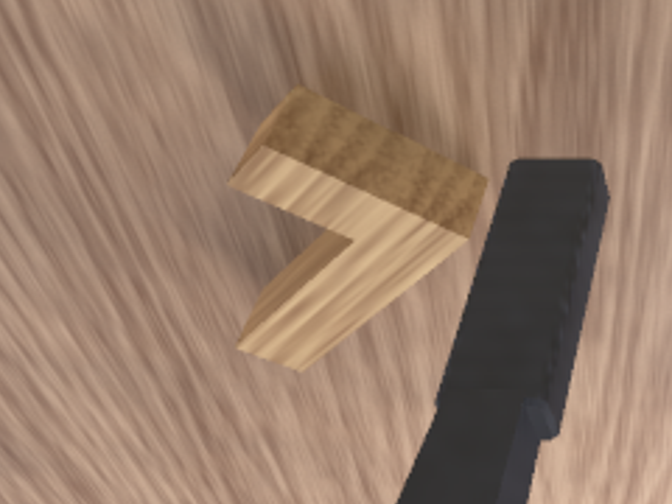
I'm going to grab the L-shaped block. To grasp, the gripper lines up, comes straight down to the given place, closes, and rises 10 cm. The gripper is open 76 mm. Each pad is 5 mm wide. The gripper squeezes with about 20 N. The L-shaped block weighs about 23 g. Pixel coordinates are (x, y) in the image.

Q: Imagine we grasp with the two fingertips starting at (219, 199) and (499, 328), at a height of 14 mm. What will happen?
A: It's held firmly, and lifts cleanly.
